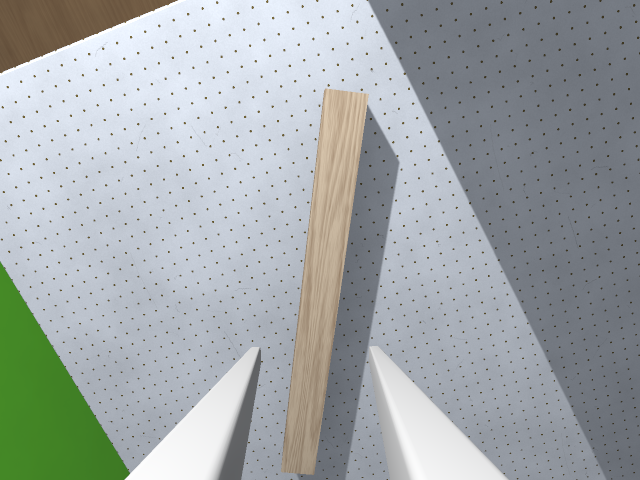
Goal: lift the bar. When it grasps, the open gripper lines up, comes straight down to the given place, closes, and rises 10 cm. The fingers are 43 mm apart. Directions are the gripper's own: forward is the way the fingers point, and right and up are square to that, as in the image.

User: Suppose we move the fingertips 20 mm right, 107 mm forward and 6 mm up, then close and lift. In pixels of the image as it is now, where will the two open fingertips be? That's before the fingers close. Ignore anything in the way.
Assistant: (312, 253) and (380, 253)

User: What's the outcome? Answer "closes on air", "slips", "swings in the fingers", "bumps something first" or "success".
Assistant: bumps something first

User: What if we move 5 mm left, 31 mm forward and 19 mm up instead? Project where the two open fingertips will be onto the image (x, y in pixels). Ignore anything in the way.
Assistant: (256, 280) and (350, 279)

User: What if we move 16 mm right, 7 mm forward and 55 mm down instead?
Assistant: (302, 451) and (397, 450)

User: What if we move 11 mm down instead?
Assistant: (262, 378) and (368, 377)

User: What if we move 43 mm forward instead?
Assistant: (271, 307) and (358, 306)

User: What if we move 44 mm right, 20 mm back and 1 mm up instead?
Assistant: (380, 382) and (501, 381)

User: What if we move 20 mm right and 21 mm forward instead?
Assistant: (311, 328) and (408, 327)

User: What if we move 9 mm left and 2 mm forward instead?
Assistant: (238, 352) and (345, 351)

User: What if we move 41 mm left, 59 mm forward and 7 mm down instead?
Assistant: (197, 305) and (278, 305)
